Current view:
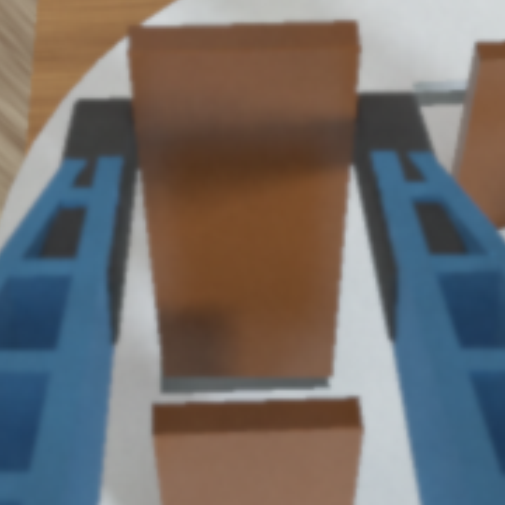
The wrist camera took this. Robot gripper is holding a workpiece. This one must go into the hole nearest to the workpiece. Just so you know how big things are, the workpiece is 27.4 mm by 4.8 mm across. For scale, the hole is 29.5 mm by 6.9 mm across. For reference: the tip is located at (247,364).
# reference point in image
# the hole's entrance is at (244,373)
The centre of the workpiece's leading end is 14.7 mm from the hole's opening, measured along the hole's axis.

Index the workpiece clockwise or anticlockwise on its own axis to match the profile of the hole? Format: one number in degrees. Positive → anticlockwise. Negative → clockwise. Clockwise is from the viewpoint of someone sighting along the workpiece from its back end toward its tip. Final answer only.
2
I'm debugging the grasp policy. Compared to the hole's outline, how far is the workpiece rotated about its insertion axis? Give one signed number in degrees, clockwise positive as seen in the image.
2°
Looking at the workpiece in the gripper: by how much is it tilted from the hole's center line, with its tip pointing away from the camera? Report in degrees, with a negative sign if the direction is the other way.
0
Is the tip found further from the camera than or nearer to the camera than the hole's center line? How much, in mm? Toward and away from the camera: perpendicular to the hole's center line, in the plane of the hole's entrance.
nearer, 6.7 mm
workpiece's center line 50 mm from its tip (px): (244,172)
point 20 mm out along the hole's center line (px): (243,311)
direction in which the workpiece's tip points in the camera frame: [0.08, 0.69, 0.72]
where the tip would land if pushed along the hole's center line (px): (247,409)
